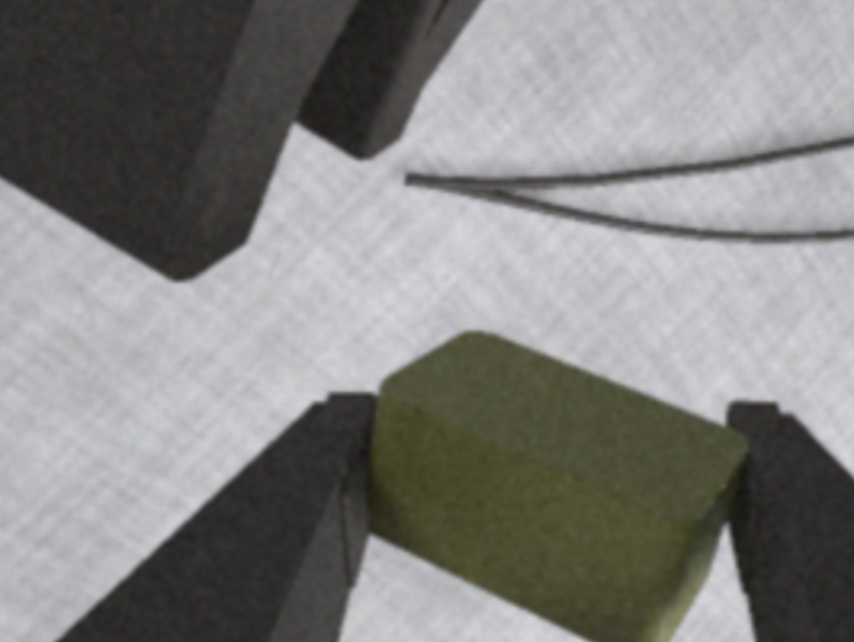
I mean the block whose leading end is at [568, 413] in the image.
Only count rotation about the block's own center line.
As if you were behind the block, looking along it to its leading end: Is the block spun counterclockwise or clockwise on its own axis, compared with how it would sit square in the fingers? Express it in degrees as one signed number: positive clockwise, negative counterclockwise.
-26
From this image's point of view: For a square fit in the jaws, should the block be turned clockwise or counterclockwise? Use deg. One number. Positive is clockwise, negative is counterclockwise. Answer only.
-26
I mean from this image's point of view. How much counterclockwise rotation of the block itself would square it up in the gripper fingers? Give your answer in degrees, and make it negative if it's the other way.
26
